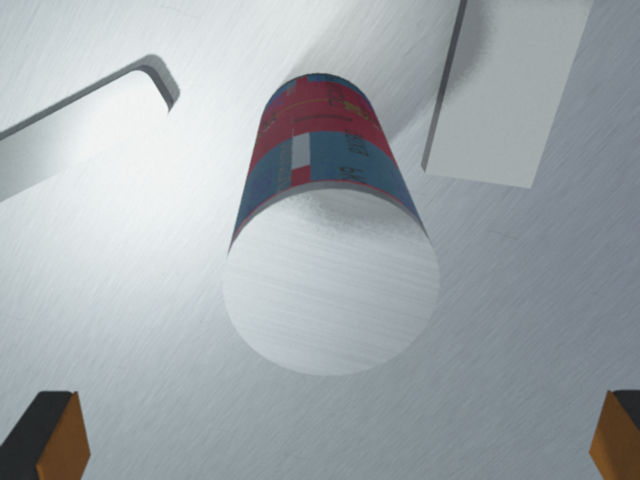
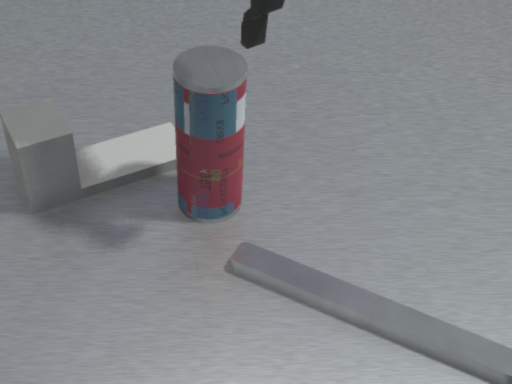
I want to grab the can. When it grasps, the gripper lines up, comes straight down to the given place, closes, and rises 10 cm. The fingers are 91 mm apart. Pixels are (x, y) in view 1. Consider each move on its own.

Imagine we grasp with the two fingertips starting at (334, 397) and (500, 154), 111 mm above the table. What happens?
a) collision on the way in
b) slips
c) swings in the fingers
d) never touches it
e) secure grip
b

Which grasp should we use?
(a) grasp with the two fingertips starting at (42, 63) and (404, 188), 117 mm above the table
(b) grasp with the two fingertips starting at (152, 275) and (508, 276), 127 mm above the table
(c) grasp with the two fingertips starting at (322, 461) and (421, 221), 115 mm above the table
(b)

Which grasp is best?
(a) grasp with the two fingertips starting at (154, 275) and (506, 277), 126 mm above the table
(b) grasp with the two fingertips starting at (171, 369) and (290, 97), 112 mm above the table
(a)

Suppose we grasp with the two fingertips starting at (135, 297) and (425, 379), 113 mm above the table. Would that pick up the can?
No.

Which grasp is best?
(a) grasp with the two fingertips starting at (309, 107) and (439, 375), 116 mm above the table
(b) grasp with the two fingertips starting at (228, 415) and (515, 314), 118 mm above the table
(a)

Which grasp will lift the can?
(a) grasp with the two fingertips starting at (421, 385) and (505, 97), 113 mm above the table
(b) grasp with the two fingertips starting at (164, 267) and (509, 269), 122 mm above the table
(b)

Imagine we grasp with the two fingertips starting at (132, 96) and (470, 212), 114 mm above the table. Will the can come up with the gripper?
No.

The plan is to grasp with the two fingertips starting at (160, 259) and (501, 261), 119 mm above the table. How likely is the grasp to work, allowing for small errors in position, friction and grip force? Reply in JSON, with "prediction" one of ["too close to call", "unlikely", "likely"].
{"prediction": "likely"}
